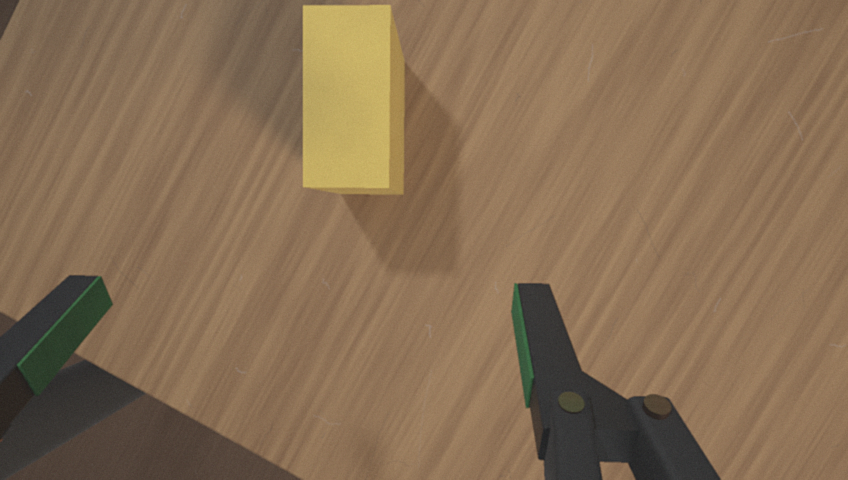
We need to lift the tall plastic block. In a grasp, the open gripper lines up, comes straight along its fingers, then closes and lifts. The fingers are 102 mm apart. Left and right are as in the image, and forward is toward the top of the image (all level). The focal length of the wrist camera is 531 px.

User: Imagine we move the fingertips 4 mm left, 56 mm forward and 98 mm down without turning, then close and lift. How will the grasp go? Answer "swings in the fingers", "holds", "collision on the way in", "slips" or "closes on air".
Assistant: holds
